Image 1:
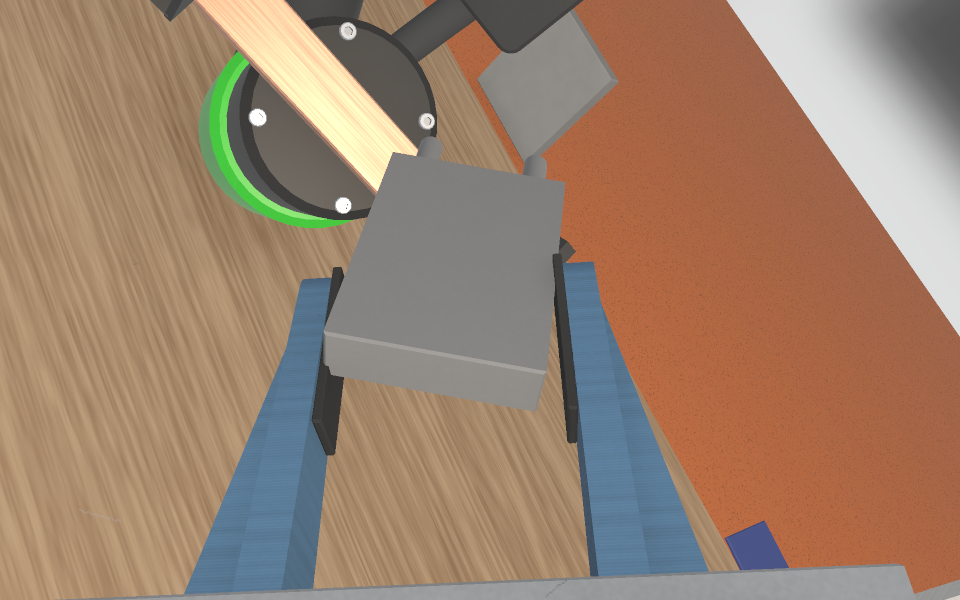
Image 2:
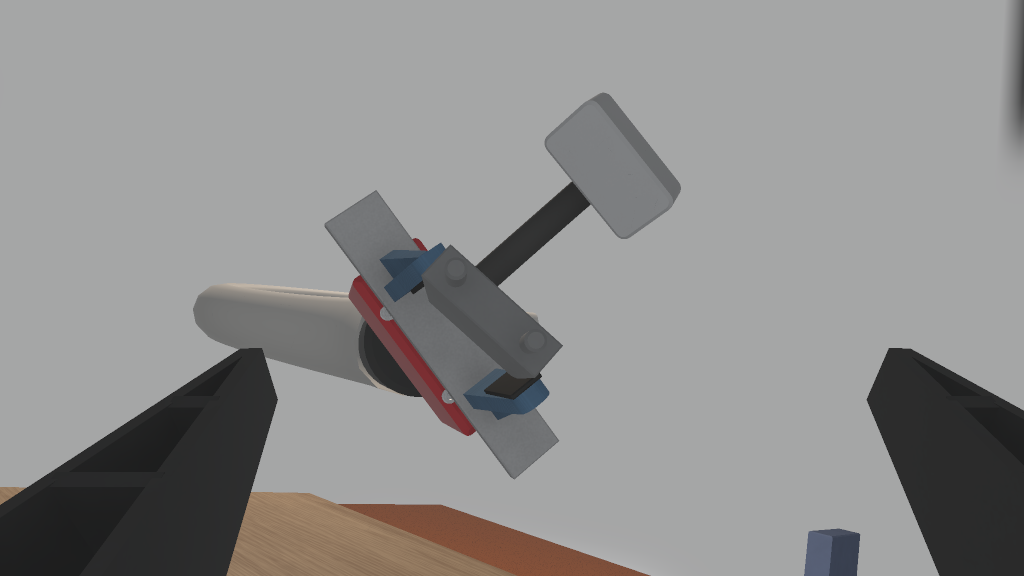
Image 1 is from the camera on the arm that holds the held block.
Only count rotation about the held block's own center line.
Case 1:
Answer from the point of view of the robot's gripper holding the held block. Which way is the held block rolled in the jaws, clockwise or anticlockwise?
Clockwise
